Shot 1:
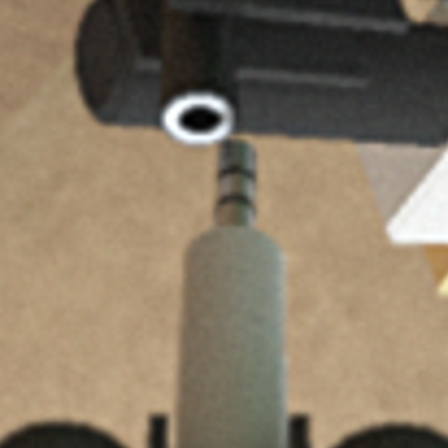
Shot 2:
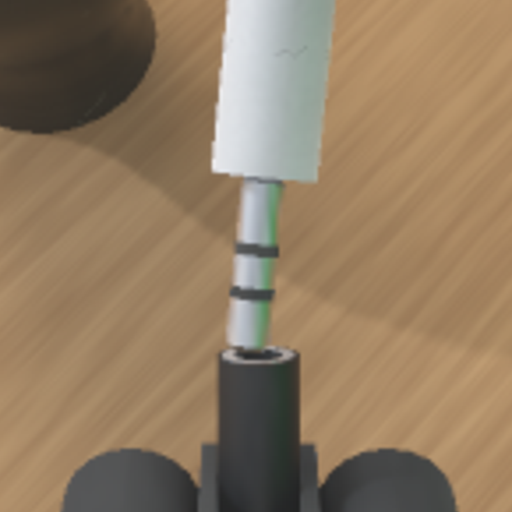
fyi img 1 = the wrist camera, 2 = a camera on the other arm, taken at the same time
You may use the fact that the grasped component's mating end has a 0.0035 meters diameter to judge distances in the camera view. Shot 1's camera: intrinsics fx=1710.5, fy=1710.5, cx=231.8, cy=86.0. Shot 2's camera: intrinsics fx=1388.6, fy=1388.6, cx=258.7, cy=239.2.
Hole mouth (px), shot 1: [199, 119]
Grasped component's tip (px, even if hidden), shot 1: [236, 148]
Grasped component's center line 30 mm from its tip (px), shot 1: [230, 415]
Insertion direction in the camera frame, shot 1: [-0.02, -0.73, 0.68]
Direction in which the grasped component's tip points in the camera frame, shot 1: [0.02, -0.63, 0.77]
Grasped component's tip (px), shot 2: [246, 350]
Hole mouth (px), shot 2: [258, 355]
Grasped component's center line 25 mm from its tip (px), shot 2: [278, 36]
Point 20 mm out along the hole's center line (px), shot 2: [256, 113]
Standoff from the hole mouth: 1 mm
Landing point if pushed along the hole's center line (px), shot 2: [246, 366]
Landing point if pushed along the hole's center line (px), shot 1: [235, 137]
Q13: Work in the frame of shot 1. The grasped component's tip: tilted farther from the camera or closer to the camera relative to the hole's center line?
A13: Farther
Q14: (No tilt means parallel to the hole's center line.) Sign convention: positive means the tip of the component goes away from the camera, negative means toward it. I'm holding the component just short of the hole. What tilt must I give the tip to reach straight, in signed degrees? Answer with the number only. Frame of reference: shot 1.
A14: -7
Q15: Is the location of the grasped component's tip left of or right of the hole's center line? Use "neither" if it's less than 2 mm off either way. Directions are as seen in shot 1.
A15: Right
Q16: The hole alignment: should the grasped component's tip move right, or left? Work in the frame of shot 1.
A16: Left
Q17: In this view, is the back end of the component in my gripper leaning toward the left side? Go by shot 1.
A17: Yes
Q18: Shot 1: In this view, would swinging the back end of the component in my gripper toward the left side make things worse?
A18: Yes
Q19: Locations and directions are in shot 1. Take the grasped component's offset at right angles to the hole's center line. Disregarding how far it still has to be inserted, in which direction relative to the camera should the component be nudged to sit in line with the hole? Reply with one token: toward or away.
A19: toward
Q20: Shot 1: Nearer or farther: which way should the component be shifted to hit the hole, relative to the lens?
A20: Nearer
